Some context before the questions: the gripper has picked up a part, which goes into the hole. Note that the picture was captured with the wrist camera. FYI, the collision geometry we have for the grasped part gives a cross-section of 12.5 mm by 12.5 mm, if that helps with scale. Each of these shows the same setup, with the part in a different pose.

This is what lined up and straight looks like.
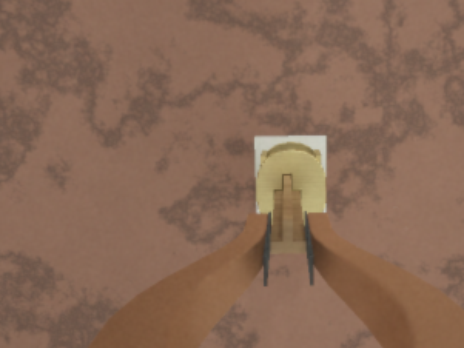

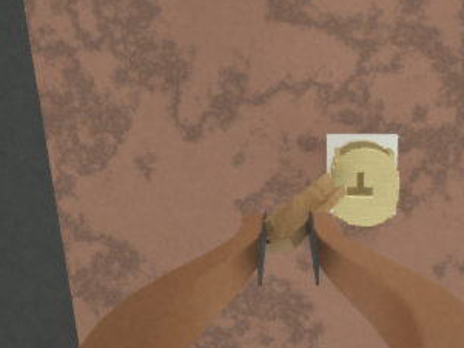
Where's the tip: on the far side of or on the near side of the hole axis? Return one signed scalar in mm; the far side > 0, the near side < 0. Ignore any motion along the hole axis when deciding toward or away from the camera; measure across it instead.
-3.8

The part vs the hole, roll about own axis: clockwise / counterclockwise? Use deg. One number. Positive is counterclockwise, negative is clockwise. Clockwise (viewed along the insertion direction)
+24

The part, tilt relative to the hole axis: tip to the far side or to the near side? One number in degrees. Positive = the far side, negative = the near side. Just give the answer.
0

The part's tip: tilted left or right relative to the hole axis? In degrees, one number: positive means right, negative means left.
+18

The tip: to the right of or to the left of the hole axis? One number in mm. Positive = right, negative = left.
-14.8

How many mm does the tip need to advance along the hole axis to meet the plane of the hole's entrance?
Can't tell exactly at this size: probably 0 to 17 mm. A closer look would settle it.

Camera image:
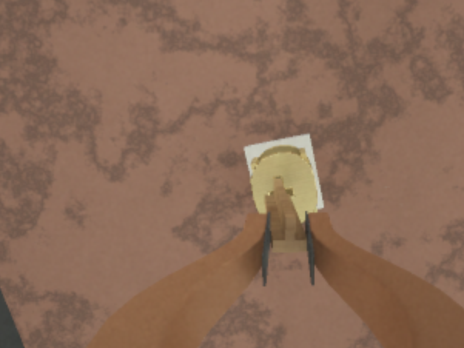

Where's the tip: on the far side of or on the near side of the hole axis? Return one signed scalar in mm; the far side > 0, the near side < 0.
-3.1

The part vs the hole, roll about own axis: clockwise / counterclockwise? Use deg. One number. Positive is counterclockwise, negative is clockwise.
-13

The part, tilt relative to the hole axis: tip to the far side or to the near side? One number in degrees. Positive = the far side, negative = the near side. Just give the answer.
+2

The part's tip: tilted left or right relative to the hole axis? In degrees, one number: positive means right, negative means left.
-5

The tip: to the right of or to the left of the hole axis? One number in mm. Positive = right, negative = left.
-1.3

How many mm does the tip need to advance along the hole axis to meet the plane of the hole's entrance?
Can't tell exactly at this size: probably 0 to 24 mm. A closer look would settle it.

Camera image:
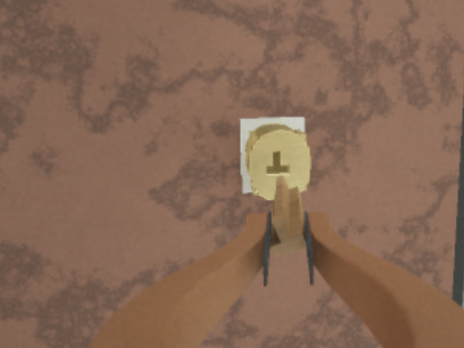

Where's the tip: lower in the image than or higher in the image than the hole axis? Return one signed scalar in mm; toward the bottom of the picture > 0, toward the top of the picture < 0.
+4.9

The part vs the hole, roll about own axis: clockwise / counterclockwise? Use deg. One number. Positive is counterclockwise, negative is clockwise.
+21

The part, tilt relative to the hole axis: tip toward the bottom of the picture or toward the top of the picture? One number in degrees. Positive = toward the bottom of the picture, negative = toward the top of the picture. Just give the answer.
+2

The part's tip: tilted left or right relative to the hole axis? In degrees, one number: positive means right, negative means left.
+11

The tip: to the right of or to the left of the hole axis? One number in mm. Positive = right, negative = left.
-1.2

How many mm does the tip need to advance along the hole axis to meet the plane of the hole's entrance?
Can't tell exactly at this size: probably 11 to 35 mm. A closer look would settle it.

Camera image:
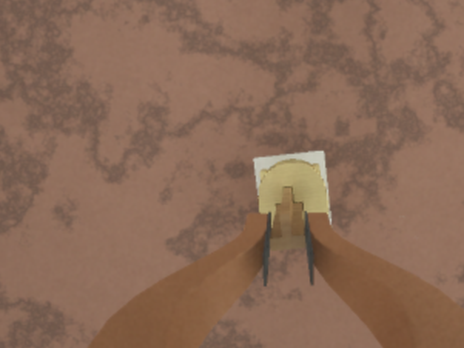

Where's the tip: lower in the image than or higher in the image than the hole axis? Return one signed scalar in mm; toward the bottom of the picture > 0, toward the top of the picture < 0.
0.0

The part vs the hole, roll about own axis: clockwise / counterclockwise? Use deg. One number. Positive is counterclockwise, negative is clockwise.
0

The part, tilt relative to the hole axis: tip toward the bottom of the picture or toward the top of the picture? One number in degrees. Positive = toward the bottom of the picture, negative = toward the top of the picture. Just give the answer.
0

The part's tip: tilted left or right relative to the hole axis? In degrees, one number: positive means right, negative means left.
0

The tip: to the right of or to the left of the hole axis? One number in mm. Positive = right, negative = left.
0.0

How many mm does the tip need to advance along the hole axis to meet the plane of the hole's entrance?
Can't tell exactly from nearly end-on: probably 0 to 6 mm. A look from the side would help.

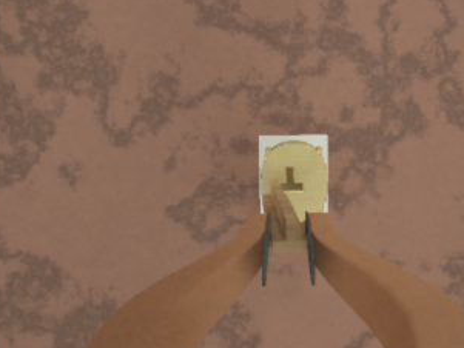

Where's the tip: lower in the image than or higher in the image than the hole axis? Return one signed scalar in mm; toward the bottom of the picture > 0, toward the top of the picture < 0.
+4.0

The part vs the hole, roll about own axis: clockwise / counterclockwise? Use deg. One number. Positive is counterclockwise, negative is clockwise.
0

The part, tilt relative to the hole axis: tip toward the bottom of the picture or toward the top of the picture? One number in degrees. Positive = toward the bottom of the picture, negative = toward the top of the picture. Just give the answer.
-3

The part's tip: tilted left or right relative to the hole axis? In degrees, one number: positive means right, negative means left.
-7

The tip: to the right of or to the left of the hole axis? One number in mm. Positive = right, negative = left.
-8.3

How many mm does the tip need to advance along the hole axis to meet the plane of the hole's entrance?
Can't tell exactly from nearly end-on: probably 0 to 15 mm. A look from the side would help.

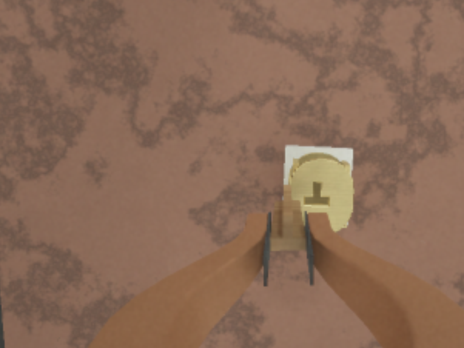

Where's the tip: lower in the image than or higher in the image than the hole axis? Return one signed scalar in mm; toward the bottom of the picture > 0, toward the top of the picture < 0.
-1.4

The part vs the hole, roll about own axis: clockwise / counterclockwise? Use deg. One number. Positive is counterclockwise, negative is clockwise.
+3

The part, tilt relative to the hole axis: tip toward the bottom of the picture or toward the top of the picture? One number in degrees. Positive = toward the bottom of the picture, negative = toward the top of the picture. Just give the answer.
+3

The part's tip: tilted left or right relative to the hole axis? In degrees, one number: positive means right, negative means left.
0

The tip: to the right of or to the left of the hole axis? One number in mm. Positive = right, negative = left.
-15.9

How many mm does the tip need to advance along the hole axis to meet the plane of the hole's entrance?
Can't tell exactly from nearly end-on: probably 0 to 17 mm. A look from the side would help.

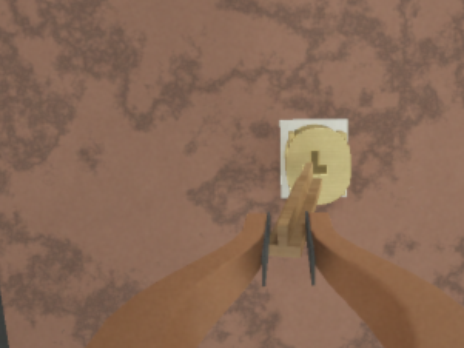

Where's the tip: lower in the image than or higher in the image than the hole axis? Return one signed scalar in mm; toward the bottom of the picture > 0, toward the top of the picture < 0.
+3.0

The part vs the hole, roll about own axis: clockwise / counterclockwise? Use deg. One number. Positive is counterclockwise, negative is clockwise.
0

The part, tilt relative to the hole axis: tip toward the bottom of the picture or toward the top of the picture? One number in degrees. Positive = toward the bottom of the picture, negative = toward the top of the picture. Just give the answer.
-11

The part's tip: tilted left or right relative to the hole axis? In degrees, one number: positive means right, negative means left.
+13

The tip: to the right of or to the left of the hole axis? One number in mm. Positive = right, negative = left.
-4.4

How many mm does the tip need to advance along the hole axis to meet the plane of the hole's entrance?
Can't tell exactly from nearly end-on: probably 0 to 22 mm. A look from the side would help.
